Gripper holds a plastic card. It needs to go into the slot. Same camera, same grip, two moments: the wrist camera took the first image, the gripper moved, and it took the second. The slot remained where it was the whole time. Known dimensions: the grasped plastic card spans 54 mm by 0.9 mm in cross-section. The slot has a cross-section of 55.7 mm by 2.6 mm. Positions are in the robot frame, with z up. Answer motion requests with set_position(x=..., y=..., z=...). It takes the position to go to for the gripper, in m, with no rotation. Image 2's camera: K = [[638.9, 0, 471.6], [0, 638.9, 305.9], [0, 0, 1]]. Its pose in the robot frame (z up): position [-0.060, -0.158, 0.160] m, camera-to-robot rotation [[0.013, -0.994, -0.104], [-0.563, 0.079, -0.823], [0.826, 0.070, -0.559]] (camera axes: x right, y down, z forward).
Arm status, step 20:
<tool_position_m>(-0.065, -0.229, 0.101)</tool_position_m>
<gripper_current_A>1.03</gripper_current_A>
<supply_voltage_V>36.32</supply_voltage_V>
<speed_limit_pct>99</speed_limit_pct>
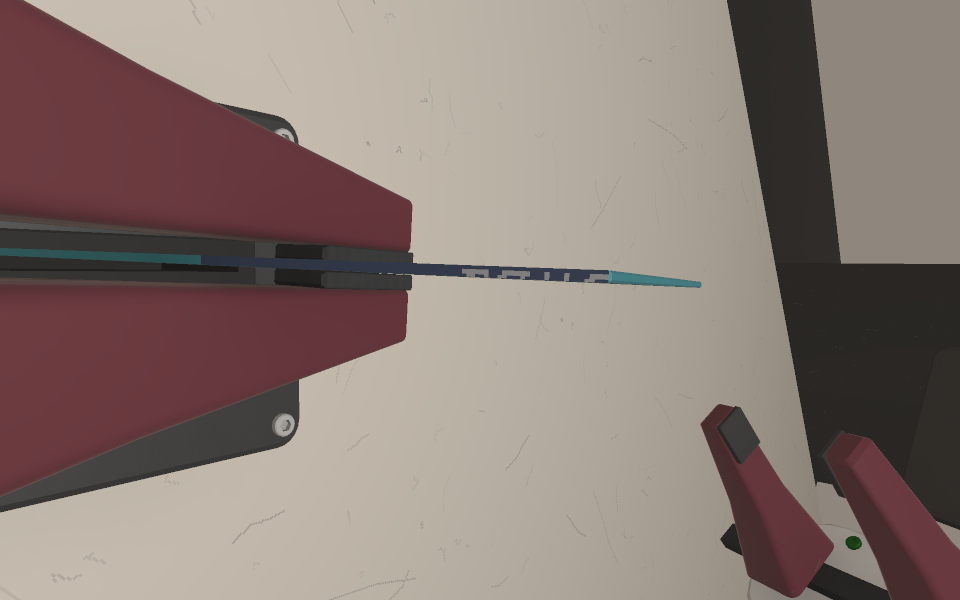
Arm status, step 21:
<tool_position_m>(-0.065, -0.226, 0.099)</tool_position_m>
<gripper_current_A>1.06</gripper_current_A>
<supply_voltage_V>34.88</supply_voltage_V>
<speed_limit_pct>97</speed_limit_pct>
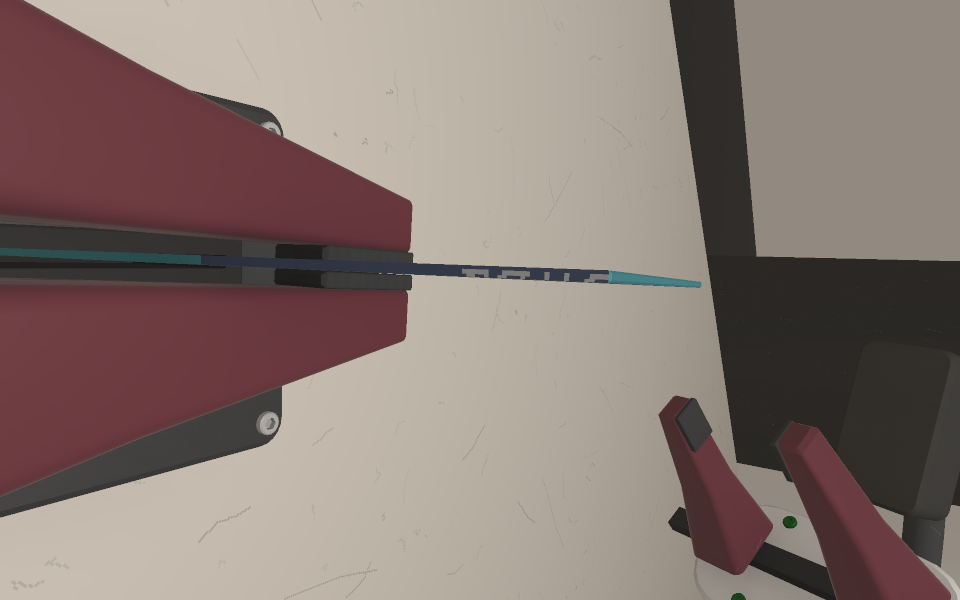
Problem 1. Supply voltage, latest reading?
34.88 V
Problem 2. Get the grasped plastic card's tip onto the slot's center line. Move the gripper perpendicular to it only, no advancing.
set_position(x=-0.065, y=-0.217, z=0.099)
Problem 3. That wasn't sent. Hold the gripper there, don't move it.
set_position(x=-0.065, y=-0.226, z=0.099)
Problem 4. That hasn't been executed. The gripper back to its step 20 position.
set_position(x=-0.065, y=-0.229, z=0.101)
